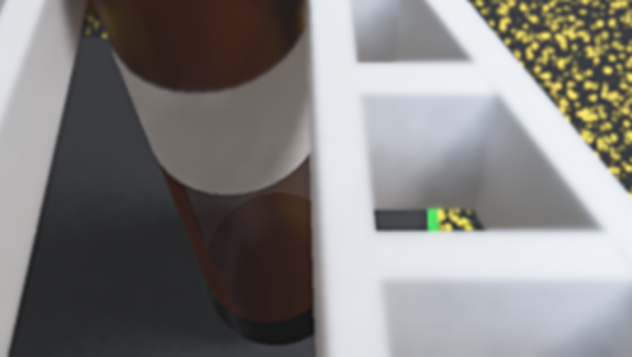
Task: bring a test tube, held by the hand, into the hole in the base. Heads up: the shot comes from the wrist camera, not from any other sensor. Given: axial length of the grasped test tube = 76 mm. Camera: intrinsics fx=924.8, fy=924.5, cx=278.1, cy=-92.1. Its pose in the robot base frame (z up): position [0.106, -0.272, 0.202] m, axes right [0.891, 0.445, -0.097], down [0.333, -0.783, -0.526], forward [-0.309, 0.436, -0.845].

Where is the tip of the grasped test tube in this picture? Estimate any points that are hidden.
(270, 253)
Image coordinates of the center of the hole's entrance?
(277, 266)
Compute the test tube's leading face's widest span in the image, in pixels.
126 px
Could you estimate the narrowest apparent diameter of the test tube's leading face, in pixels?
120 px
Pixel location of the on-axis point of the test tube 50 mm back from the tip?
(218, 45)
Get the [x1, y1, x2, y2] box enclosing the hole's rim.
[205, 193, 349, 345]
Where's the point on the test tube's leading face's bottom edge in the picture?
(269, 317)
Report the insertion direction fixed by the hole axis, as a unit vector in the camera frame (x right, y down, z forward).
[0.10, 0.53, 0.85]
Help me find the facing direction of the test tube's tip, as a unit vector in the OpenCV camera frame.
[0.09, 0.67, 0.73]
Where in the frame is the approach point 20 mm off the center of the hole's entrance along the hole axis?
(261, 234)
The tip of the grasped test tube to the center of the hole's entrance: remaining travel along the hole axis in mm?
Unclear from nearly end-on: probably 0 to 12 mm. A side view would settle it.
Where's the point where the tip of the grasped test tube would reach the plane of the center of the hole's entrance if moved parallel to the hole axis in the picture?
(276, 264)
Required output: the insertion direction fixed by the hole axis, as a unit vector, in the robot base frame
[0.00, 0.00, -1.00]
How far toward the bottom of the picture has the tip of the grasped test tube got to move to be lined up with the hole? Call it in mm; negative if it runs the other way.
0.3
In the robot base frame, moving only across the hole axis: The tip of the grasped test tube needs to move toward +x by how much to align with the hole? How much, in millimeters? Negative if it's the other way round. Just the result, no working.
0.2
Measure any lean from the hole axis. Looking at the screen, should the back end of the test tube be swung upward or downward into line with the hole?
downward
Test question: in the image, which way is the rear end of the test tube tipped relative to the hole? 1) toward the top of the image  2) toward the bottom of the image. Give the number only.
1
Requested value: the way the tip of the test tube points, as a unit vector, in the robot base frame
[0.08, -0.17, -0.98]
